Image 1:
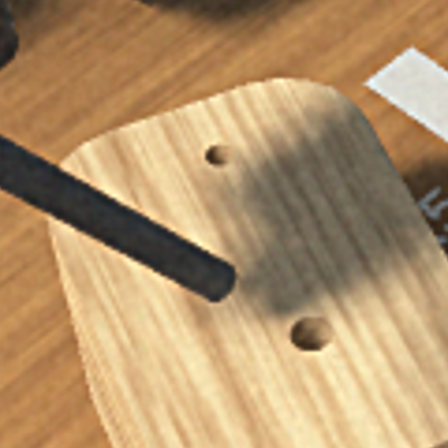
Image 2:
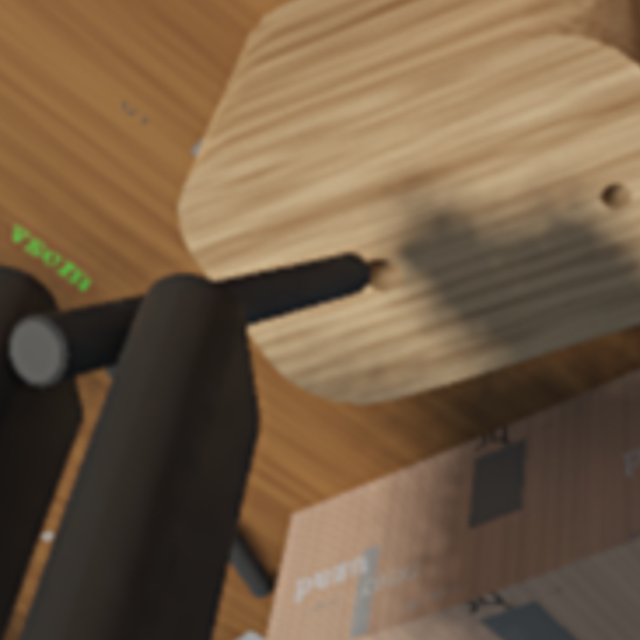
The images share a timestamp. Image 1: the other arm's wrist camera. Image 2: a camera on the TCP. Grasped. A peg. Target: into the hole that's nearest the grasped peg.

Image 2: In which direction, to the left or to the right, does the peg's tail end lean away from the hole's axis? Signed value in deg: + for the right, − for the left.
-19

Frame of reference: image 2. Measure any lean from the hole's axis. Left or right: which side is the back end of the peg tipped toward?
Left

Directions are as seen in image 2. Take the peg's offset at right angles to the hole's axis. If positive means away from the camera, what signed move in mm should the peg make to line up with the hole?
+8.2 mm

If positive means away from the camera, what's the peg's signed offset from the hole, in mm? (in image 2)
-8.2 mm

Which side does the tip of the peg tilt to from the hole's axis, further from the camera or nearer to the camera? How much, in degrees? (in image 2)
30° further

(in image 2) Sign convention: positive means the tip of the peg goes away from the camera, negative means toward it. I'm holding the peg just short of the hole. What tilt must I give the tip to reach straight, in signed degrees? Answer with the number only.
-30
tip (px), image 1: x=221, y=283
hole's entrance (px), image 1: x=311, y=334
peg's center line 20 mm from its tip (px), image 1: x=93, y=213
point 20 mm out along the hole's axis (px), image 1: x=297, y=217
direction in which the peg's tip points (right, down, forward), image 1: [0.55, 0.33, 0.76]
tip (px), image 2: x=351, y=273
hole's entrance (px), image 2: x=382, y=274
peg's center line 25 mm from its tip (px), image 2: x=249, y=299
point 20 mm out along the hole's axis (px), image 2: x=356, y=398
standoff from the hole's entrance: 10.6 mm
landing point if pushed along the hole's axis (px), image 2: x=366, y=212
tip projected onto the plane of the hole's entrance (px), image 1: x=231, y=342
